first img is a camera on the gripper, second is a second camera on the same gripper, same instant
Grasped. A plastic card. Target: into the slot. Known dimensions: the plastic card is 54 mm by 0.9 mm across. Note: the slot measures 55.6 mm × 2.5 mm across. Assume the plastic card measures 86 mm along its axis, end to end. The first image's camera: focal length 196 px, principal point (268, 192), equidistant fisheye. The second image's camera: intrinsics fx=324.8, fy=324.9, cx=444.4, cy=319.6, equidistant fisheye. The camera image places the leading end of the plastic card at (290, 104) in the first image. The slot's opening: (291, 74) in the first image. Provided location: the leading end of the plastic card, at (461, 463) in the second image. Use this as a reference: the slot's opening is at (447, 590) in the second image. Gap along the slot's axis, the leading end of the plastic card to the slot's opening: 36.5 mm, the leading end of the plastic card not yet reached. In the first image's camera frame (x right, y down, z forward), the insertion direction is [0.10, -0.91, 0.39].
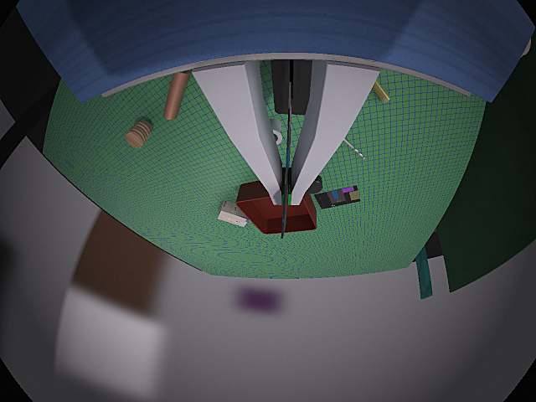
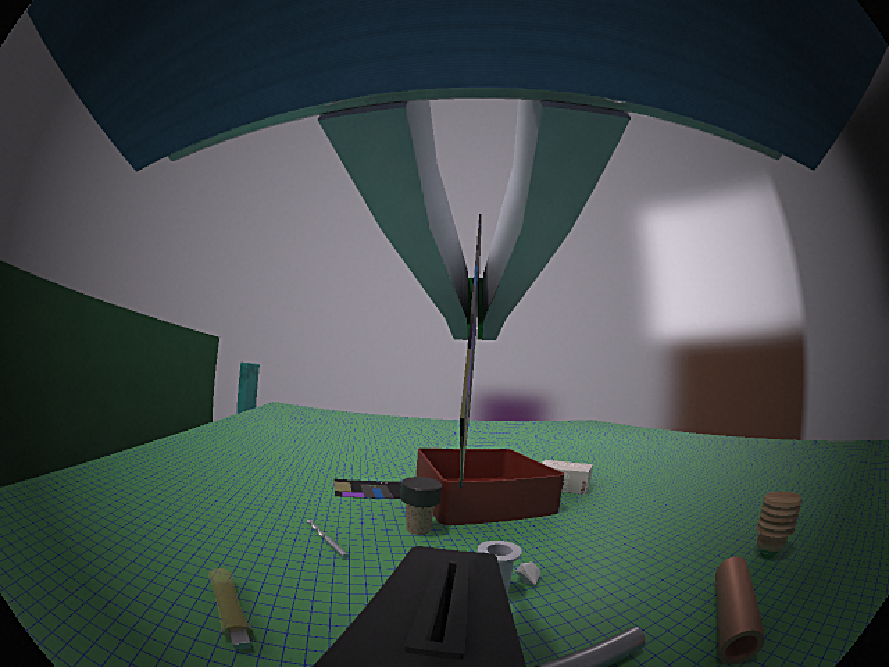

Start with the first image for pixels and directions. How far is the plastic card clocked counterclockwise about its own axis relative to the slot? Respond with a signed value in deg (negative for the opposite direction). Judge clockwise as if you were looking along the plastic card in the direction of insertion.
0
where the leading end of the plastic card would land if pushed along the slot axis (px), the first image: (291, 76)
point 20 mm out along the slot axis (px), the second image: (455, 523)
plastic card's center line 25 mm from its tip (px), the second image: (468, 387)
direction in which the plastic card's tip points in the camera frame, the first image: [0.07, -1.00, 0.06]
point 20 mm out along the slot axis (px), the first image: (290, 87)
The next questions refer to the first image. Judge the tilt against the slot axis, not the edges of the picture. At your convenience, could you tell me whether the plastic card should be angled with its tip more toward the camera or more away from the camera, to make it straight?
Away
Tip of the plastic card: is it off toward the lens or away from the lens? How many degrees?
Toward the lens, 20°
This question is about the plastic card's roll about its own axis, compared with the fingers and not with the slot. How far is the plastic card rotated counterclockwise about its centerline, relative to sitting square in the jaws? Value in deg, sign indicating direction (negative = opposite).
1
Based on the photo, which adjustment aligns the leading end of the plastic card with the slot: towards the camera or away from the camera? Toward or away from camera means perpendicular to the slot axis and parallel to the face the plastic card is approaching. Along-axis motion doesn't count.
towards
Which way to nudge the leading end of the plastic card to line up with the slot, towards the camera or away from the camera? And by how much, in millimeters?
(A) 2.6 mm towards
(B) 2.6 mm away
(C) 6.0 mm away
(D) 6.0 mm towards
A
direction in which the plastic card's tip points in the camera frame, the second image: [-0.12, 0.71, -0.69]
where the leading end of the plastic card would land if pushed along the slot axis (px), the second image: (446, 587)
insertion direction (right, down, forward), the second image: [-0.10, 0.91, -0.41]
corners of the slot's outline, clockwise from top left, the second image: (449, 561), (456, 561), (443, 641), (429, 639)
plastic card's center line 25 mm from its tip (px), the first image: (289, 136)
